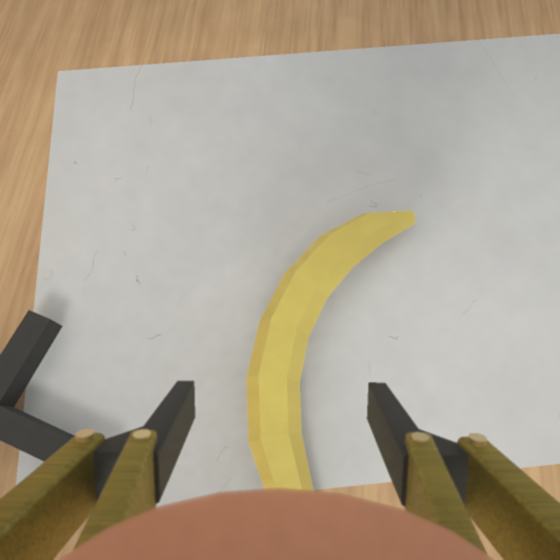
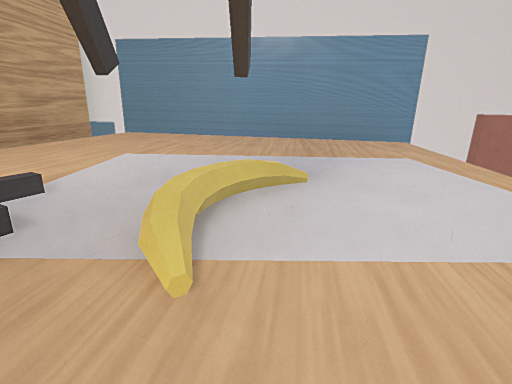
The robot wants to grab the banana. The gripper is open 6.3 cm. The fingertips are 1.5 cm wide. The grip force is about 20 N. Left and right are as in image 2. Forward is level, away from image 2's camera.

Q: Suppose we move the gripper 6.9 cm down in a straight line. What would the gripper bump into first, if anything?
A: Nothing
